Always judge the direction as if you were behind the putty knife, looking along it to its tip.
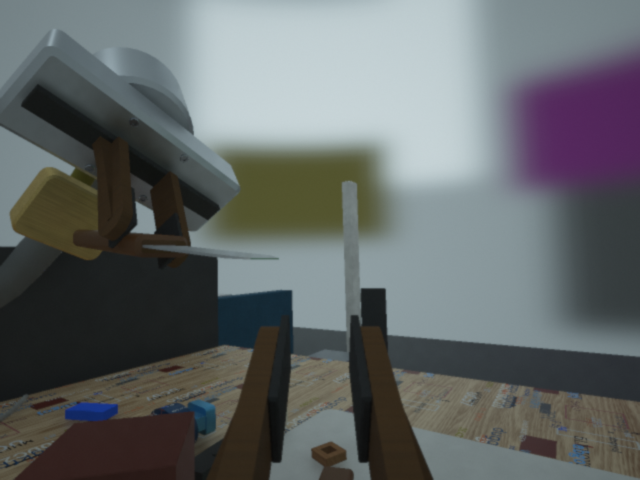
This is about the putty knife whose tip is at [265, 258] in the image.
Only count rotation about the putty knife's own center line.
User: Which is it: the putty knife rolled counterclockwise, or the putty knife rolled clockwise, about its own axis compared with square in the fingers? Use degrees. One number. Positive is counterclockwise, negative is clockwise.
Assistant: -23
